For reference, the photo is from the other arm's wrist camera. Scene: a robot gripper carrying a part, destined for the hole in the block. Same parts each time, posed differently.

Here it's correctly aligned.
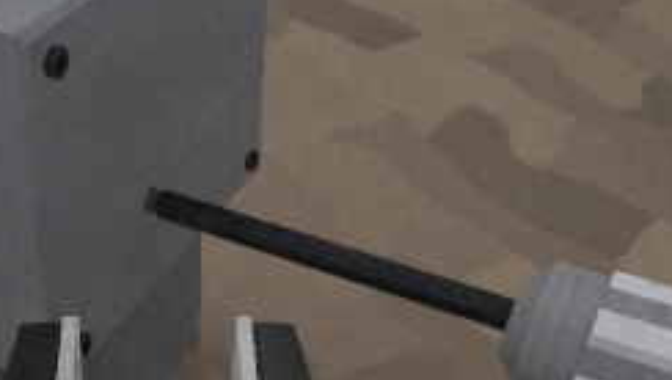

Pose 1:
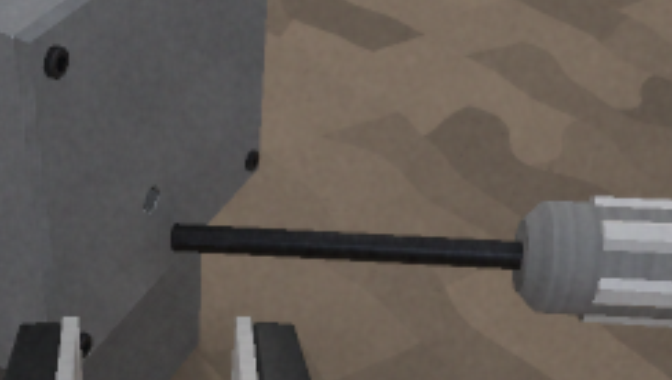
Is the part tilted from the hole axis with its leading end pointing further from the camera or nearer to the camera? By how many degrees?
nearer, 16.6 degrees
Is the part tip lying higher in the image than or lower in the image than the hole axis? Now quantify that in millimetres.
lower, 4.6 mm
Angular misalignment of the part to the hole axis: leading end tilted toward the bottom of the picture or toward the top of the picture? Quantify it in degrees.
down, 15.1 degrees
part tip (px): [172, 237]
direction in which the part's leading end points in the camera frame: [-0.99, -0.06, 0.13]
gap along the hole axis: 1.1 mm

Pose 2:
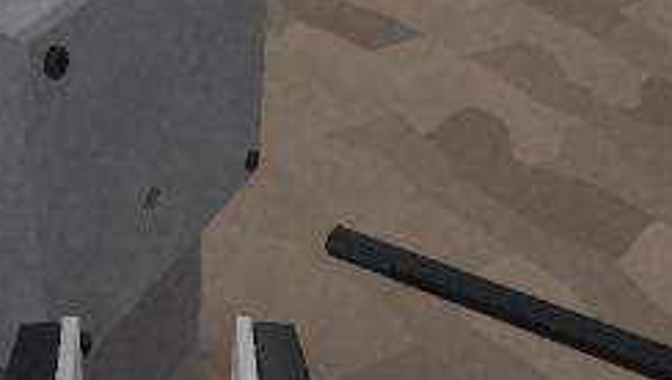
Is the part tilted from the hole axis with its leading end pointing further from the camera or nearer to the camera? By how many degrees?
further, 4.3 degrees
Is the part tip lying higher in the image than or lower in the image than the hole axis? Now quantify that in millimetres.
higher, 2.6 mm
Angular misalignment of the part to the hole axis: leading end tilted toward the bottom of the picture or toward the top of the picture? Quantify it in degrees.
up, 3.0 degrees
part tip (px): [331, 239]
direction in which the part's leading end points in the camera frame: [-0.81, -0.37, 0.45]
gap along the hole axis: 30.0 mm

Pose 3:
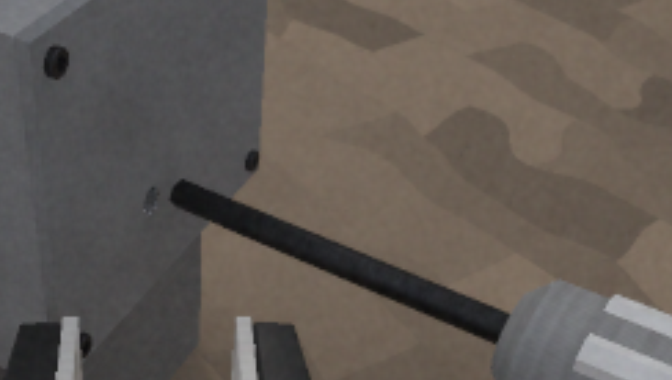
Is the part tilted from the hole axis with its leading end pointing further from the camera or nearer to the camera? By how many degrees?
further, 5.5 degrees
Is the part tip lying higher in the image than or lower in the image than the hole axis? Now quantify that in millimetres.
higher, 2.4 mm
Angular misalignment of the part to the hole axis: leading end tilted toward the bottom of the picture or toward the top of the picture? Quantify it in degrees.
up, 4.7 degrees
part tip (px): [177, 192]
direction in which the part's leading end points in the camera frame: [-0.79, -0.39, 0.46]
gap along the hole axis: 2.5 mm

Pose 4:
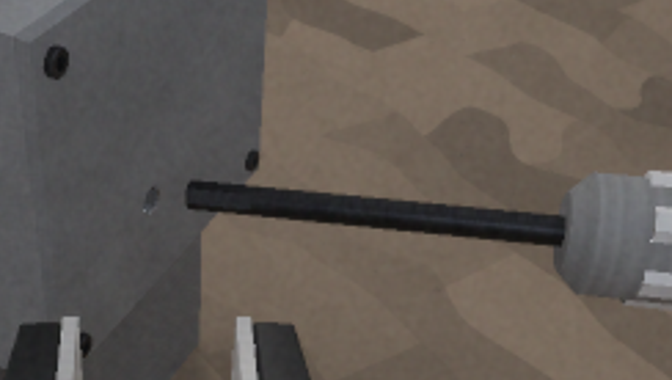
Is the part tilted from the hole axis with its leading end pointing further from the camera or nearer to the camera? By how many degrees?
nearer, 13.7 degrees
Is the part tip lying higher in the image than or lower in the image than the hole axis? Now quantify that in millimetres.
higher, 2.6 mm
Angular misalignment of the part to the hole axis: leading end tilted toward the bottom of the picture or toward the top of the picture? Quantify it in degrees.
down, 11.7 degrees
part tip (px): [187, 194]
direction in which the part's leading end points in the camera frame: [-0.98, -0.12, 0.18]
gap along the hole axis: 5.3 mm

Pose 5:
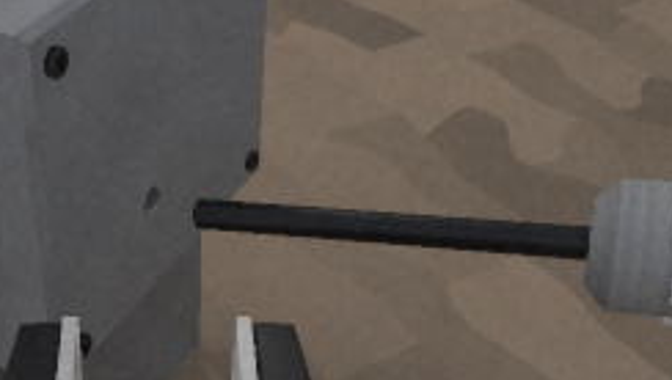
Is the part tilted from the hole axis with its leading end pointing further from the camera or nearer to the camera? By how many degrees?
nearer, 3.6 degrees
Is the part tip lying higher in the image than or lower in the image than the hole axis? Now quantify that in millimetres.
higher, 0.2 mm
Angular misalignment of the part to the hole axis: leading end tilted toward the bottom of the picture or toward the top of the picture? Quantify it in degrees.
down, 12.7 degrees
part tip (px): [196, 213]
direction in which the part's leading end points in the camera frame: [-0.93, -0.11, 0.35]
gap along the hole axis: 8.6 mm

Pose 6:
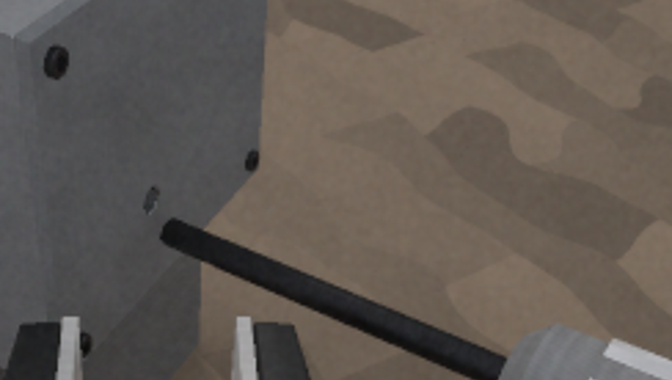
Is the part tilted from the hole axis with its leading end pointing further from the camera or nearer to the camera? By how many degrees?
further, 5.1 degrees
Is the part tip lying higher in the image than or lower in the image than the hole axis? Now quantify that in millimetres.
lower, 3.7 mm
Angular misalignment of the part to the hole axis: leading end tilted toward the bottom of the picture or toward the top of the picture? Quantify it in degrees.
up, 4.1 degrees
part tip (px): [167, 230]
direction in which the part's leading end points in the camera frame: [-0.80, -0.38, 0.46]
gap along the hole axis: 4.1 mm

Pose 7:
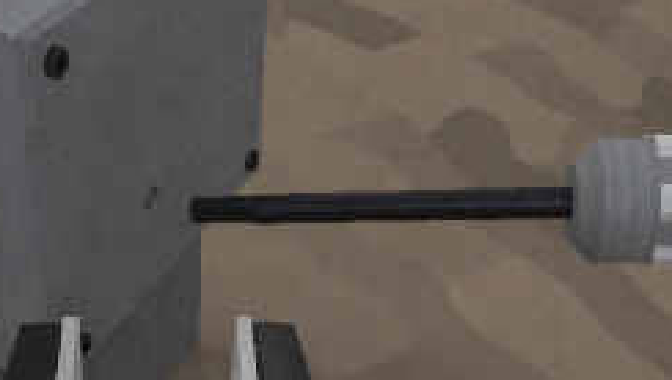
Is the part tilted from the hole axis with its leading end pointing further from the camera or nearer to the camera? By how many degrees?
nearer, 12.6 degrees
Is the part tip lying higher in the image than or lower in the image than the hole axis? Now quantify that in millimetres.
higher, 0.4 mm
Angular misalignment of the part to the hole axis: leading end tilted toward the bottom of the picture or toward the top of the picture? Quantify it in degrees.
down, 18.7 degrees
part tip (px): [192, 210]
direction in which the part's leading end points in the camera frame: [-0.98, 0.00, 0.20]
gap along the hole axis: 6.5 mm
